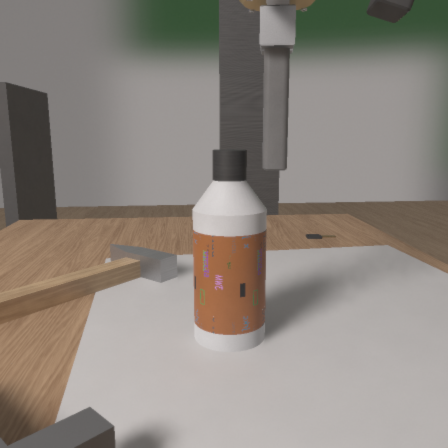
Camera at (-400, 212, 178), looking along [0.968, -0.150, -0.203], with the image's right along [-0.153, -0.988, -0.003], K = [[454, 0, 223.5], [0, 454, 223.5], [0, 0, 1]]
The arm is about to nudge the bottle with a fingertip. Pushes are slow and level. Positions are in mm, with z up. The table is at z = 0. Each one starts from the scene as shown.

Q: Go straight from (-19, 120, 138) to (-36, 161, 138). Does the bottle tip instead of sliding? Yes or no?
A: Yes

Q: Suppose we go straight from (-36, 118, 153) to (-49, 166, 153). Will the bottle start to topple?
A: Yes
